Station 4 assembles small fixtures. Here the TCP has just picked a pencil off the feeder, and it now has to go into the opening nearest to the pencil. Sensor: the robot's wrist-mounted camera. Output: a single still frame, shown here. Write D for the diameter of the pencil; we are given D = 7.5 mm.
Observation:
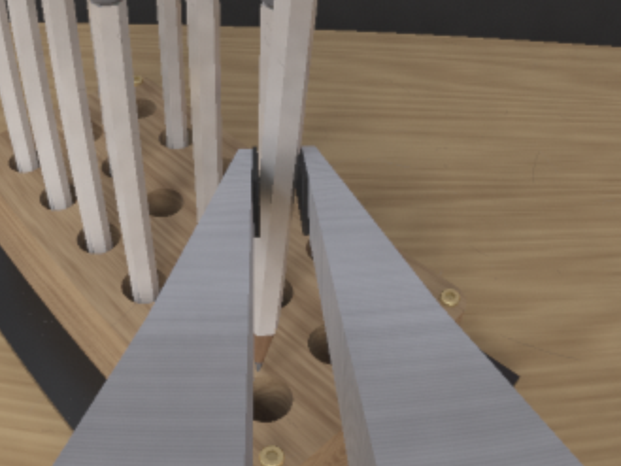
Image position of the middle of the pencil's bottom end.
(258, 370)
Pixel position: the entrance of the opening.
(265, 398)
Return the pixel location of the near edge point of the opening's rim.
(264, 422)
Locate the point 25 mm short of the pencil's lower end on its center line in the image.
(265, 299)
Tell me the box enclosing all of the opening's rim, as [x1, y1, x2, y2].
[237, 375, 292, 422]
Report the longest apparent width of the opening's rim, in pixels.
56 px
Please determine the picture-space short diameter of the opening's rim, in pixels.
47 px
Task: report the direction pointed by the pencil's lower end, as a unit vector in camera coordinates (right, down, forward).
[-0.07, 0.89, 0.45]
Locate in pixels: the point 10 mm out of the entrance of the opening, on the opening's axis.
(266, 377)
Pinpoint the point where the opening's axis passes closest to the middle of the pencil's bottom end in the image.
(265, 394)
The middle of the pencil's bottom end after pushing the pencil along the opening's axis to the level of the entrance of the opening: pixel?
(257, 375)
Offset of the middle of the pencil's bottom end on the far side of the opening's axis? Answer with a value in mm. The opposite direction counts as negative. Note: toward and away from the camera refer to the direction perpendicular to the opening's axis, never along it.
7
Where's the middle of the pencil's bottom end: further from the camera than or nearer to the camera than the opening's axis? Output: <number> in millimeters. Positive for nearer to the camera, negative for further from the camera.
-7
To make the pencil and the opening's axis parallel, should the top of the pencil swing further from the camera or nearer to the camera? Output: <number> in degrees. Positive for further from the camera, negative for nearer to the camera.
-6.7
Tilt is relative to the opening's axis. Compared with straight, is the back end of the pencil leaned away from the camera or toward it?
Away from the camera
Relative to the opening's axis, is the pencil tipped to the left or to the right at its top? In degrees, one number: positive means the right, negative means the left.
2.8
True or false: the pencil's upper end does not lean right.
false
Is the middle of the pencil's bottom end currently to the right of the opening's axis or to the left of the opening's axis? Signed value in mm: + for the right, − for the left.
-2
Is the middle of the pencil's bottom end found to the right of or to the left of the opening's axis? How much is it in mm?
Left, 2 mm
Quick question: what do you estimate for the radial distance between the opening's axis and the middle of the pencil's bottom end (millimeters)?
7 mm
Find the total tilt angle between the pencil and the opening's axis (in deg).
7.3°
